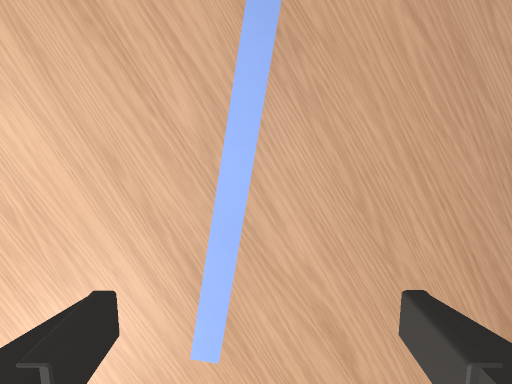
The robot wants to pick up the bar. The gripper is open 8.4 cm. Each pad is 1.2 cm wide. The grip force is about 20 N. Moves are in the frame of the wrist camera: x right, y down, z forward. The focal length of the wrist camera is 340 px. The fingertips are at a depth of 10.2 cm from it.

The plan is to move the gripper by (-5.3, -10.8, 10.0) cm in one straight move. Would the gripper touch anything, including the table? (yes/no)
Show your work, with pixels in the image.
Path of the gripper's tip: (258, 313) to (168, 70)
Height above the table: 13.0 cm to 1.3 cm
After 14.2 cm, a finger hits the bar at (260, 70).
Answer: yes

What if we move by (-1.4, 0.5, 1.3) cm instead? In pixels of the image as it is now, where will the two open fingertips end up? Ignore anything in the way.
(91, 315) and (341, 314)

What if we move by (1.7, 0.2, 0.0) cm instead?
(176, 321) and (457, 321)

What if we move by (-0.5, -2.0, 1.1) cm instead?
(117, 240) and (371, 239)

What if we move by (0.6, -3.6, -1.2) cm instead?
(123, 193) and (440, 192)

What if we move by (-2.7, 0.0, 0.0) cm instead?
(28, 313) and (308, 313)

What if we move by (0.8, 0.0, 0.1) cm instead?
(145, 312) and (424, 312)
